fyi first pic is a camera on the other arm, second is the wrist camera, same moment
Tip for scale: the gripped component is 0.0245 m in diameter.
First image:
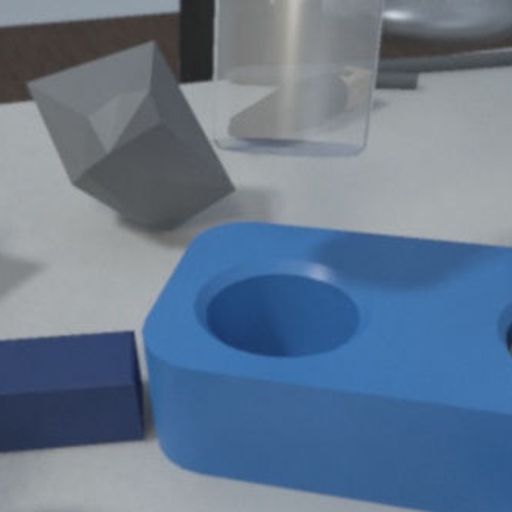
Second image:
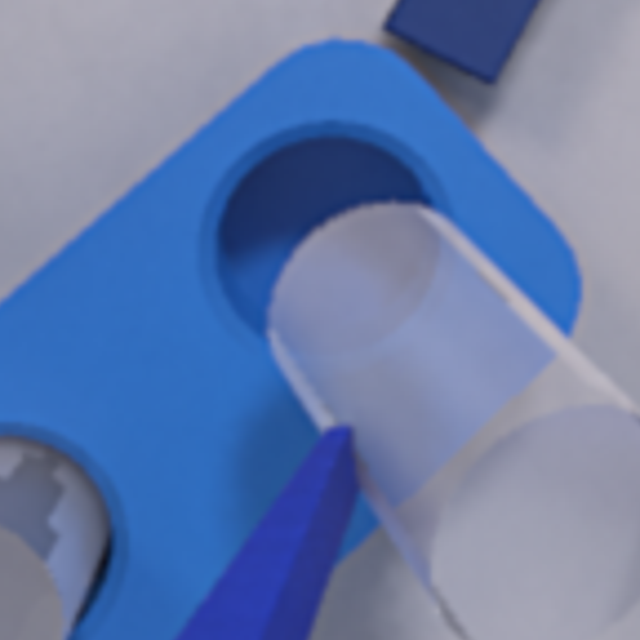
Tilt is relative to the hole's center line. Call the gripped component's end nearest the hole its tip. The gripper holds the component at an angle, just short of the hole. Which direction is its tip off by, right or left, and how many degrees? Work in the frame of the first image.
Left, 2 degrees
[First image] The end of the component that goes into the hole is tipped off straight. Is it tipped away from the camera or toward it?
toward
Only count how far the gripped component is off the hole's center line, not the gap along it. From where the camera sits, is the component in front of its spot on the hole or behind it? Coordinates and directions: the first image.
behind
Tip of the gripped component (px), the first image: (288, 152)
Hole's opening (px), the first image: (283, 303)
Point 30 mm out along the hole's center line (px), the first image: (291, 122)
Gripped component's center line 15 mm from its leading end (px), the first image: (296, 40)
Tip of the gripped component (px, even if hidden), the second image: (373, 301)
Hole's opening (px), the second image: (329, 247)
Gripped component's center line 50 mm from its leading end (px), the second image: (551, 520)
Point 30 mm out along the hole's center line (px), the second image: (331, 278)
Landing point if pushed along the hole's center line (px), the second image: (367, 274)
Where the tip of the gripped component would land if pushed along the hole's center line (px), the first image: (282, 286)
